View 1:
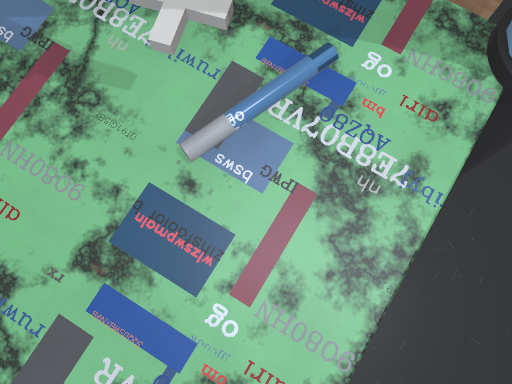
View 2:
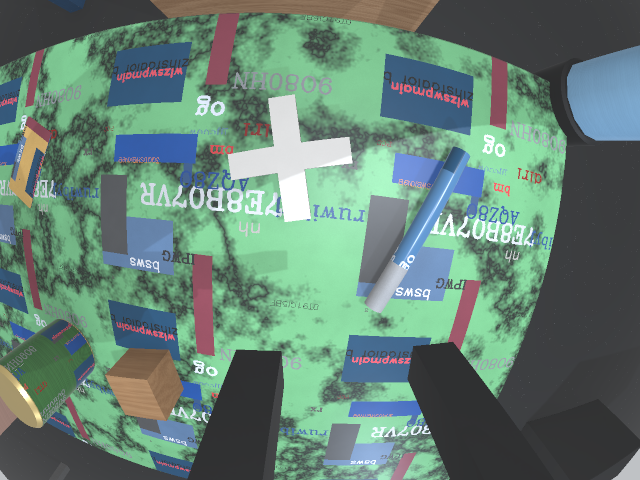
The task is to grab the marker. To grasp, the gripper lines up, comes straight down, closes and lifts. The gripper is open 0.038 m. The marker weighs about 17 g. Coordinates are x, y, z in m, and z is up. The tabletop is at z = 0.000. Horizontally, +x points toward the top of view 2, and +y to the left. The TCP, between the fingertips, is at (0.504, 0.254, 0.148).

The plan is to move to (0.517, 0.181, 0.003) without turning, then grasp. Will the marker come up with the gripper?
Yes

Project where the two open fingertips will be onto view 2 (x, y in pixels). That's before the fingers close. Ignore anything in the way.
(396, 229) and (441, 229)

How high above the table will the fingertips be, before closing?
0.003 m

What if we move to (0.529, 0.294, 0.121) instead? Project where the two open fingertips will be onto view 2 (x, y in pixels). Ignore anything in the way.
(181, 259) and (282, 259)

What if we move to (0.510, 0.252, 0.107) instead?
(295, 292) and (386, 291)

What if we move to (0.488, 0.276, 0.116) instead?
(239, 348) and (329, 350)

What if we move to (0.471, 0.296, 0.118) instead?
(201, 377) and (284, 383)

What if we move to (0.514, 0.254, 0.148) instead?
(281, 338) and (413, 333)

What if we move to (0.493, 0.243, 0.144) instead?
(321, 383) and (432, 375)

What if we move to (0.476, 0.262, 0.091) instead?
(279, 342) and (354, 341)

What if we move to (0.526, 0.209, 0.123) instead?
(414, 265) and (500, 262)
